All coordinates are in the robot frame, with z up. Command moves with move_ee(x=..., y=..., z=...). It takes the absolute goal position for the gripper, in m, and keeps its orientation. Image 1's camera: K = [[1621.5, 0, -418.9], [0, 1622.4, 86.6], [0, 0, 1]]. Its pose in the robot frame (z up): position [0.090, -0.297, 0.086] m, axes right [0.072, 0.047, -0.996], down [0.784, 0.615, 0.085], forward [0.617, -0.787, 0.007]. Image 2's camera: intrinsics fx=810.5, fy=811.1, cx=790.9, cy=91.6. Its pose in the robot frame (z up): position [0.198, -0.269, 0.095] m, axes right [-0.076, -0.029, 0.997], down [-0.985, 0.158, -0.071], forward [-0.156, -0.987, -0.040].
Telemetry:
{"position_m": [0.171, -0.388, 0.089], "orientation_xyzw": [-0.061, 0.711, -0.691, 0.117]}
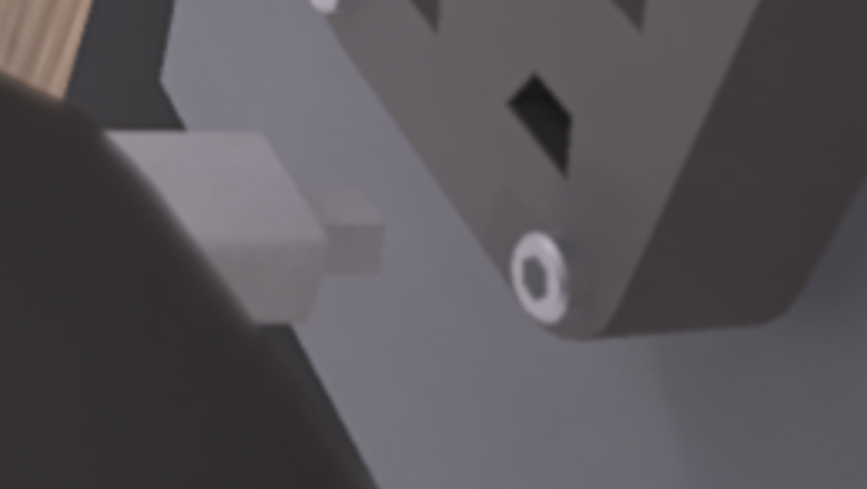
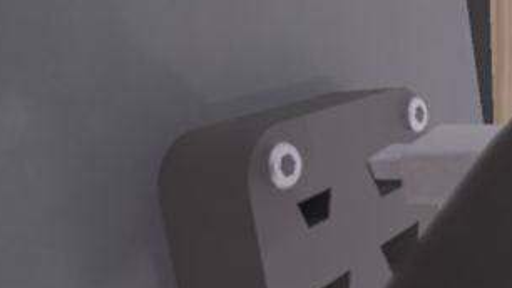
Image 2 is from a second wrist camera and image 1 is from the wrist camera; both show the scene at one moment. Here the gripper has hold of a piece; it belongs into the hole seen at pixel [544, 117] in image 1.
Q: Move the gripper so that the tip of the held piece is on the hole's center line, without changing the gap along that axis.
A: move_ee(x=0.164, y=-0.390, z=0.089)
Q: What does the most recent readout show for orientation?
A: [-0.061, 0.711, -0.691, 0.117]
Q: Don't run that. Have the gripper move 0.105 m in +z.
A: move_ee(x=0.171, y=-0.388, z=0.194)
